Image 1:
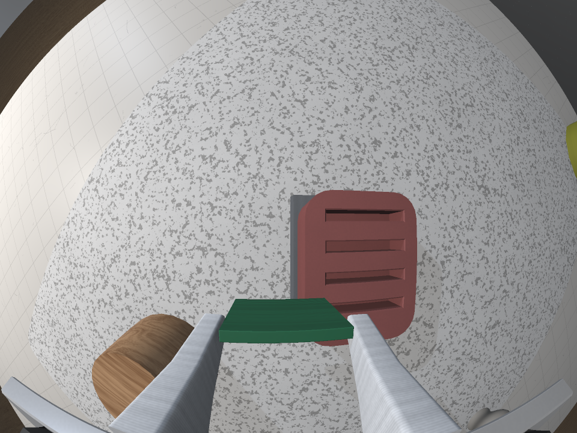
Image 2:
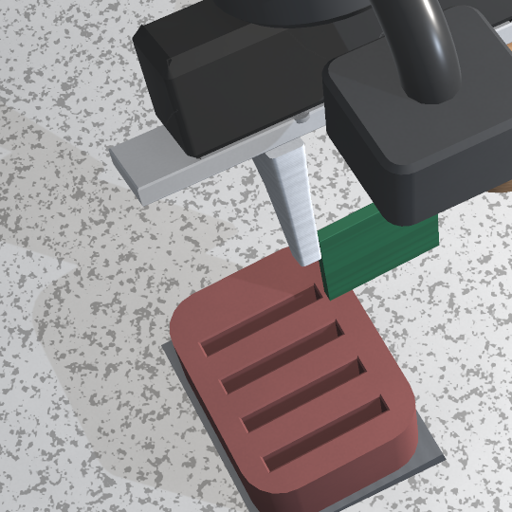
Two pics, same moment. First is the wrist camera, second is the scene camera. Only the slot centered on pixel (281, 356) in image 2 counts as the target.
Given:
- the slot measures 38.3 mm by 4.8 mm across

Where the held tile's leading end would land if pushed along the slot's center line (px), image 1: (280, 301)
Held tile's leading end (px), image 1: (280, 303)
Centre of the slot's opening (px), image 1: (367, 277)
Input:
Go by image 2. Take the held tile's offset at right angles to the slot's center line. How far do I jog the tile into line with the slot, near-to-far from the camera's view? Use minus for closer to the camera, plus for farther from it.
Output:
-21 mm
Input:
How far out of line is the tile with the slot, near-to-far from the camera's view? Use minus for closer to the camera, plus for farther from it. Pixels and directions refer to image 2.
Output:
+21 mm
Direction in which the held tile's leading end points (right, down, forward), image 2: [0.12, 0.46, 0.88]
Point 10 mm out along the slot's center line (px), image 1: (376, 280)
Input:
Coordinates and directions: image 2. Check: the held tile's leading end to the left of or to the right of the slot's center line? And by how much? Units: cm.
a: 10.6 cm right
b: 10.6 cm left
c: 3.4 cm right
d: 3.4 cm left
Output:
c
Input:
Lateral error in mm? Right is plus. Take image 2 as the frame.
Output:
34 mm
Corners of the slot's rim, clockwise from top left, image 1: (326, 273), (404, 269), (403, 279), (326, 284)
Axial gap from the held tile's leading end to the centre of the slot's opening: 0.2 cm
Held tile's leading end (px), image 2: (382, 268)
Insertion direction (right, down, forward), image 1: [-0.08, 0.09, 0.99]
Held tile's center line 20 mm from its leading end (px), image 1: (283, 317)
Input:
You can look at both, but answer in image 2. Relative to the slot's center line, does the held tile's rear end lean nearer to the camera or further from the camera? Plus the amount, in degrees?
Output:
0°
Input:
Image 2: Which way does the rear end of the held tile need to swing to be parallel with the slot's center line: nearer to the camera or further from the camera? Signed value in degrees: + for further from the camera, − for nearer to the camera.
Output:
0
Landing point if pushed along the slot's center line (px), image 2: (382, 272)
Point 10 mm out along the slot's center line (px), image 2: (277, 342)
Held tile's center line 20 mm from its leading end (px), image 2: (378, 237)
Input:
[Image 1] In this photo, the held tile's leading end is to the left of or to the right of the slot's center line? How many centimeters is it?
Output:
3.9 cm left
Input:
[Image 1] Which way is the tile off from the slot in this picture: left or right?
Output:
left
